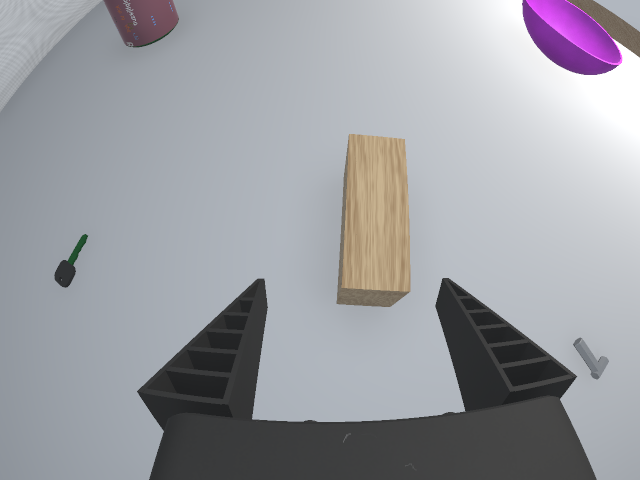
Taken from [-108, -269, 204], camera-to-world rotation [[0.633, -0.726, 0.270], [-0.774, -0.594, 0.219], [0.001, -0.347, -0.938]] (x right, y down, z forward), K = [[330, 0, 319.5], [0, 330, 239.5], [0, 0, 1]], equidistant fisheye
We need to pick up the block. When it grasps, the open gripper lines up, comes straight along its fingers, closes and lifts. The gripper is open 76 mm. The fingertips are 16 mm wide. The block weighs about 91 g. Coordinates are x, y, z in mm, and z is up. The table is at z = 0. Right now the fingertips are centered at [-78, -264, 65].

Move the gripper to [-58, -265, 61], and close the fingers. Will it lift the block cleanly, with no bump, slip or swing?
No

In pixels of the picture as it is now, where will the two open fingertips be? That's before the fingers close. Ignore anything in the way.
[297, 263] and [457, 262]

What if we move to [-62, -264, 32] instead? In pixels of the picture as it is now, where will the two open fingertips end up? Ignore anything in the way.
[294, 283] and [433, 282]

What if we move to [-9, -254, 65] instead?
[346, 173] and [485, 179]

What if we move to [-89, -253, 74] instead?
[224, 293] and [410, 294]

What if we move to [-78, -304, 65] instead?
[338, 353] and [502, 342]

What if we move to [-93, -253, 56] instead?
[230, 306] and [396, 307]

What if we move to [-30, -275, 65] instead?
[355, 228] and [501, 230]
